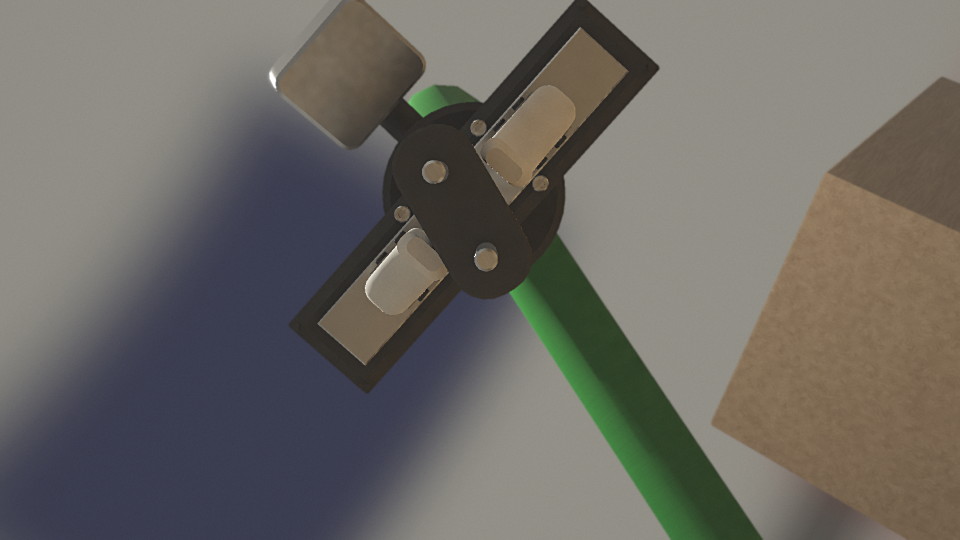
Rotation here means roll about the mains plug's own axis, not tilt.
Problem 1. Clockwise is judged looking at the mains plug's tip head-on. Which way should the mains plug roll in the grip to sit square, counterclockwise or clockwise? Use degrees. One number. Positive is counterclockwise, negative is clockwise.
+17.4

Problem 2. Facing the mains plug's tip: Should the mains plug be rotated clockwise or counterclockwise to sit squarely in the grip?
counterclockwise

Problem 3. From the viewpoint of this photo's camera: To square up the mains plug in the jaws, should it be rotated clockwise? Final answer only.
no

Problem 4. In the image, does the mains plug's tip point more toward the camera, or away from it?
toward
